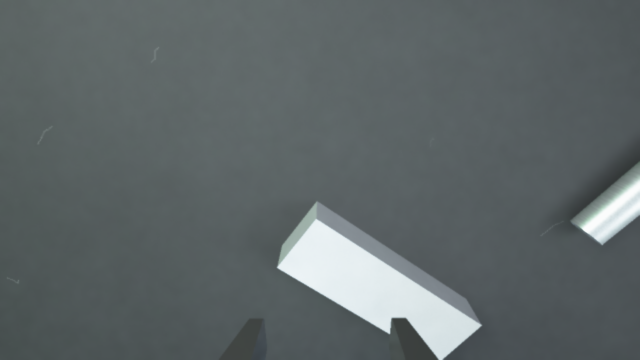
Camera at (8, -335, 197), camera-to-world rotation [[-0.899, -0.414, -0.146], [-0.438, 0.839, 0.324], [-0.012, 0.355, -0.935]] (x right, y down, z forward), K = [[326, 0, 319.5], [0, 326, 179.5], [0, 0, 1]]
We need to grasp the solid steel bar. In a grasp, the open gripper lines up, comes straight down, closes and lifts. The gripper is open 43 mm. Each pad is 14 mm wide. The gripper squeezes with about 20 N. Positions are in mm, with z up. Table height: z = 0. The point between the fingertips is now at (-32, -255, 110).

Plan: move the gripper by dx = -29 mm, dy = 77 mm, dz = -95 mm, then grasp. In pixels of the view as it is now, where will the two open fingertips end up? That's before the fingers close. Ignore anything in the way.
(284, 315) and (345, 314)

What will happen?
The fingers miss it, and close on air.
